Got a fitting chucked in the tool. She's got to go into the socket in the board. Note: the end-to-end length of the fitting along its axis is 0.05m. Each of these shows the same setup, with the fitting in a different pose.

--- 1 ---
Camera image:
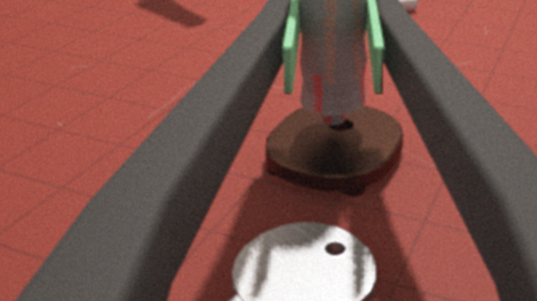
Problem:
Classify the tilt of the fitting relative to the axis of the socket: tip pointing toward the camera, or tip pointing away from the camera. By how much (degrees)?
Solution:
0.0°
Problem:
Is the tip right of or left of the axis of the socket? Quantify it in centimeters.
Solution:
left, 0.18 cm
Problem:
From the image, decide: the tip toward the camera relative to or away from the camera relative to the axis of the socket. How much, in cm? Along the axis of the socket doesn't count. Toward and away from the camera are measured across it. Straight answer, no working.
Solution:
toward, 0.26 cm
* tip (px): (333, 119)
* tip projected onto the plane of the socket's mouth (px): (333, 129)

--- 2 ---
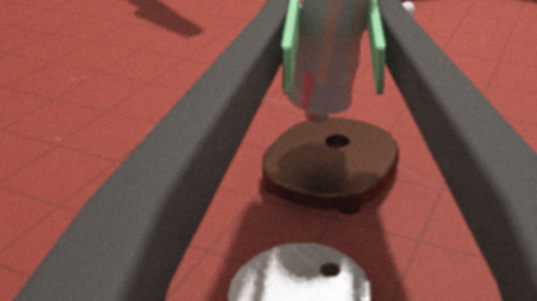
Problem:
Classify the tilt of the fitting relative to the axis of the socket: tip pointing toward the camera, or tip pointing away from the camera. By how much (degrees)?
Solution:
away, 0.7°
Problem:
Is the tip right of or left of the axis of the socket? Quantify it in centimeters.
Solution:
left, 0.49 cm
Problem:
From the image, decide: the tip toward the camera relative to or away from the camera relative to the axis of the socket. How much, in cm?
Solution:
toward, 0.22 cm
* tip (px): (316, 117)
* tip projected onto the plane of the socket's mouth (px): (316, 145)

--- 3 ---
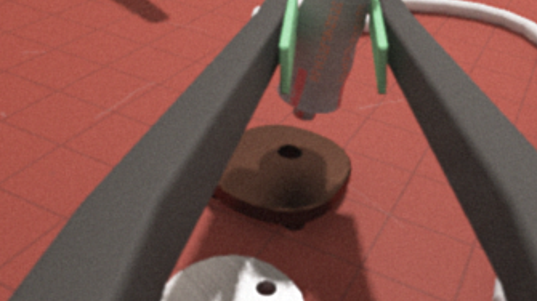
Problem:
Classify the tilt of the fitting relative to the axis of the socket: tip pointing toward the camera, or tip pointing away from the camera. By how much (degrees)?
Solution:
away, 0.1°
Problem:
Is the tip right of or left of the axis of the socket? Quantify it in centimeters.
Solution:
right, 0.20 cm
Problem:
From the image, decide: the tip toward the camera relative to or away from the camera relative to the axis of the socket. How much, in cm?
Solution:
away, 0.20 cm
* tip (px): (303, 114)
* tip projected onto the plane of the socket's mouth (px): (299, 147)

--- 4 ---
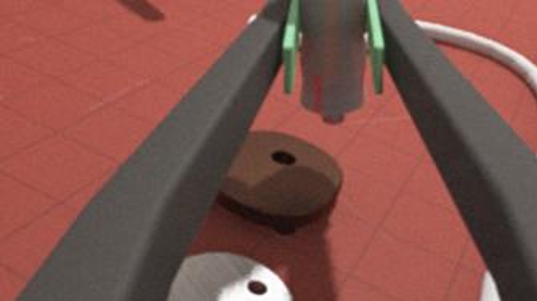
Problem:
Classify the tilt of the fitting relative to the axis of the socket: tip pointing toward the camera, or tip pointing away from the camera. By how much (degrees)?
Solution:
away, 2.3°
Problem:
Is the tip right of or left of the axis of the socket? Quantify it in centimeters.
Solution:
right, 0.90 cm
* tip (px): (333, 119)
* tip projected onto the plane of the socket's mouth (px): (321, 165)
